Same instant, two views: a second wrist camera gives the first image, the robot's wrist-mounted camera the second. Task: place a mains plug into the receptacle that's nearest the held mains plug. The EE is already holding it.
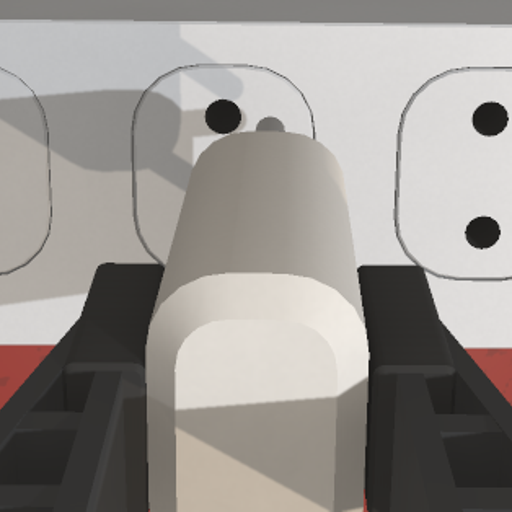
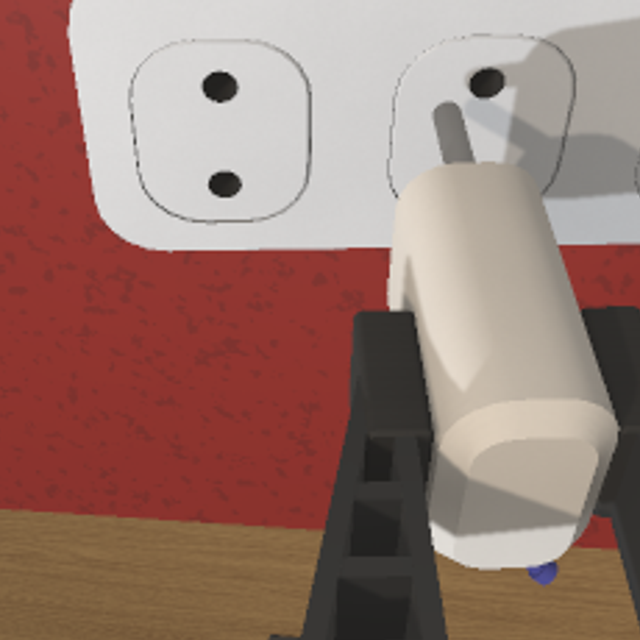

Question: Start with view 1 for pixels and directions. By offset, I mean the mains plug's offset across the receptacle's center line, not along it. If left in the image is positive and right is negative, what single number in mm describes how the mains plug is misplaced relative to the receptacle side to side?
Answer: -7.3 mm
